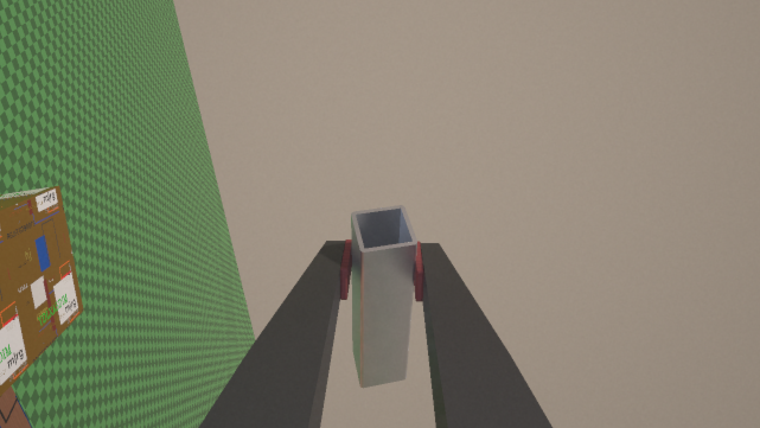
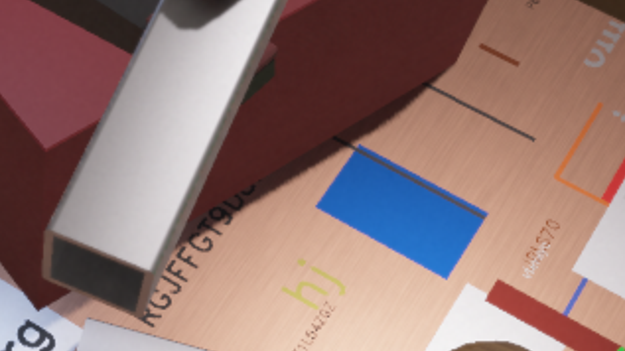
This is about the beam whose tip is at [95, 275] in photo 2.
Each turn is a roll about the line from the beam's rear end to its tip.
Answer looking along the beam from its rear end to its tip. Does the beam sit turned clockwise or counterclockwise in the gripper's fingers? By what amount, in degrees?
Counterclockwise, 14°

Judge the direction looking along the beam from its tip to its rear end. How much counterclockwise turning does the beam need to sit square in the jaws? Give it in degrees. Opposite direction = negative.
+14

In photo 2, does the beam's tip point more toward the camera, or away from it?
Toward

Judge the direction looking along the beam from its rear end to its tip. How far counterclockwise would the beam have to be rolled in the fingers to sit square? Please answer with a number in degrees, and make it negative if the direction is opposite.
-14
